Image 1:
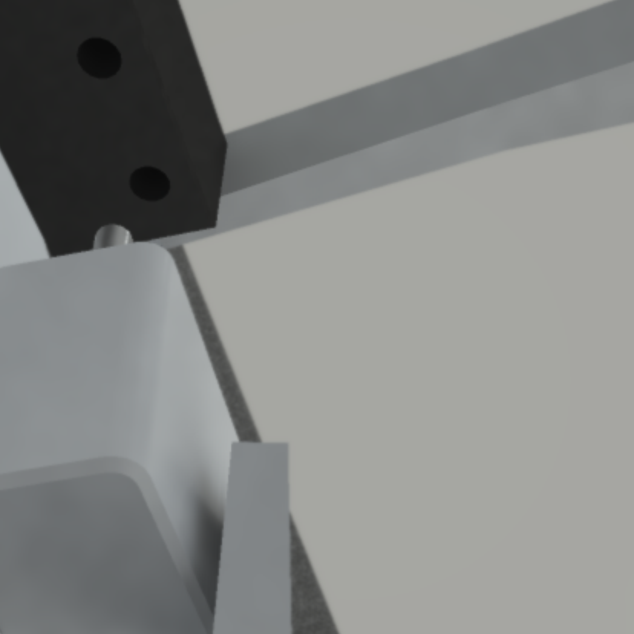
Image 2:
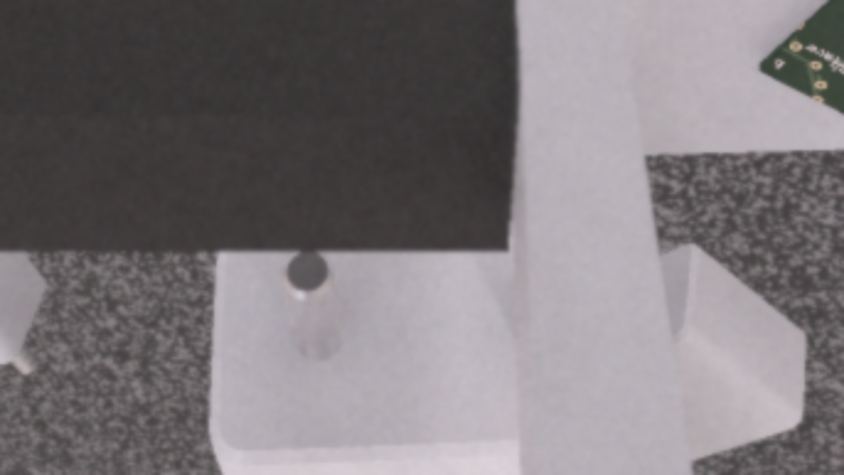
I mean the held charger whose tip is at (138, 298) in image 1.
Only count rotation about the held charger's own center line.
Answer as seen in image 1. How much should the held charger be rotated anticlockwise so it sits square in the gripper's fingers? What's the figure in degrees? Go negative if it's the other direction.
-12.5

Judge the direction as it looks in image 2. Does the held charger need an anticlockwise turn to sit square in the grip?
Yes

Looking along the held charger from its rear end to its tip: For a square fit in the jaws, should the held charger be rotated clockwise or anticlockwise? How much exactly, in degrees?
12.5 degrees clockwise

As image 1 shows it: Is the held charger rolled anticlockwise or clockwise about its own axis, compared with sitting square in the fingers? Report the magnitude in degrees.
12.5 degrees anticlockwise
